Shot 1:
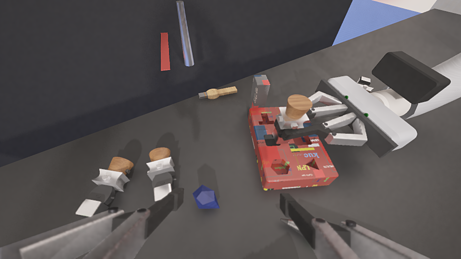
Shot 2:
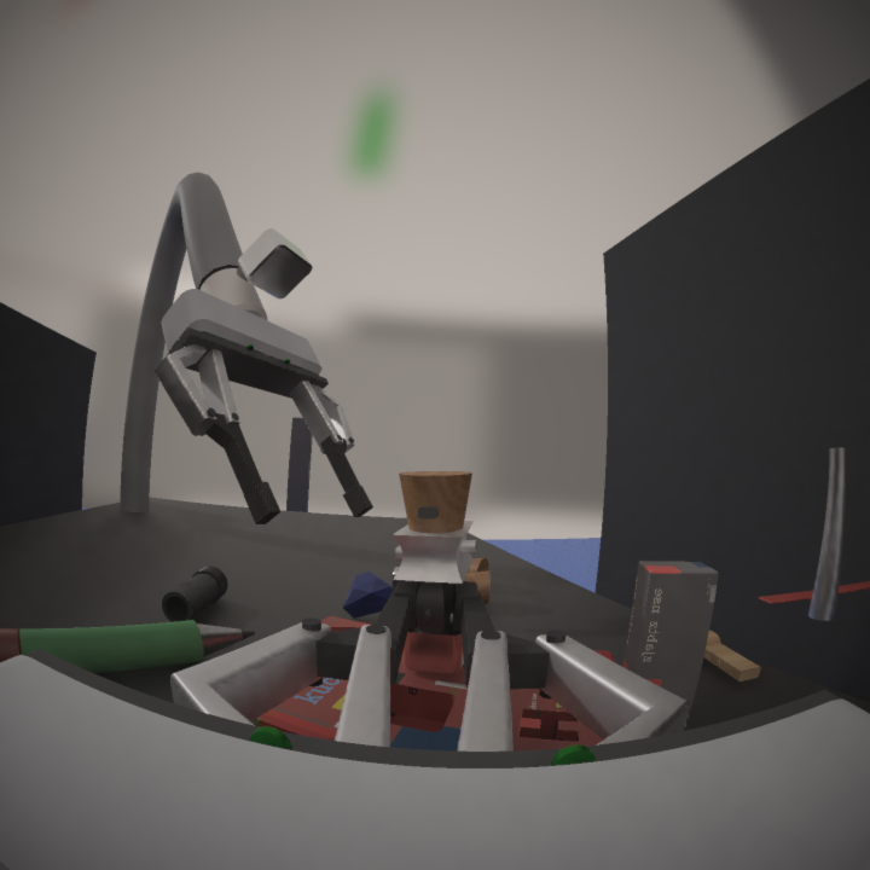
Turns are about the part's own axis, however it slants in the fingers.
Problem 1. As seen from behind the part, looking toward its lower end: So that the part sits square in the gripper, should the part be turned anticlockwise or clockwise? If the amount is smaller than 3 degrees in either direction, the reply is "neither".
Anticlockwise

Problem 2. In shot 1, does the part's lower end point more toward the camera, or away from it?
Away

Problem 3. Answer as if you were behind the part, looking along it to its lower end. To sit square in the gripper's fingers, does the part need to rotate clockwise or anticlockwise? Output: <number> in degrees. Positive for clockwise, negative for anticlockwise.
-10
